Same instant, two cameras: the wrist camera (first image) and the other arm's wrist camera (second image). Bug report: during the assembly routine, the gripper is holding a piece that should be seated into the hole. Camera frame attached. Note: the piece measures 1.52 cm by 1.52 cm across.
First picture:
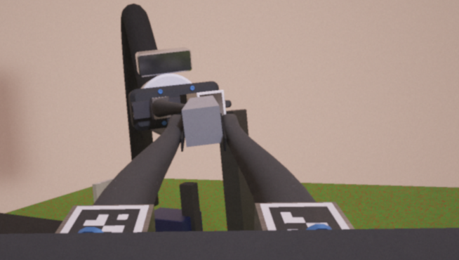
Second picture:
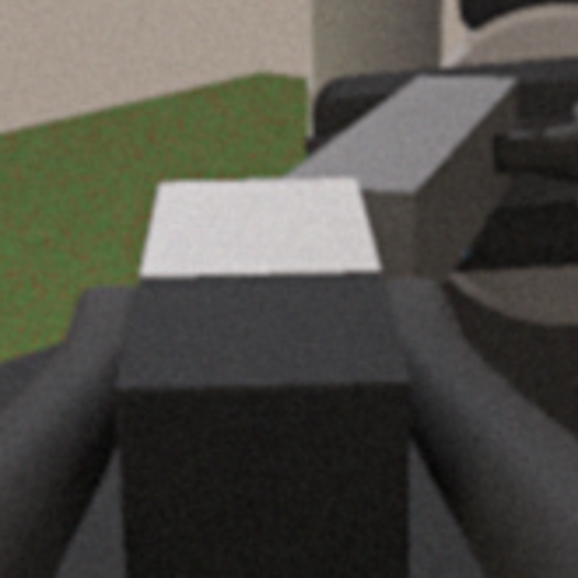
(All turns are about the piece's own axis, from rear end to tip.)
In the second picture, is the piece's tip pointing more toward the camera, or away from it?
toward
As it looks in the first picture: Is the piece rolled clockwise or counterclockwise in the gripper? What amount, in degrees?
counterclockwise, 6.2°
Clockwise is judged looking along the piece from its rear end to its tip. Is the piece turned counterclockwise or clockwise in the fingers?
counterclockwise
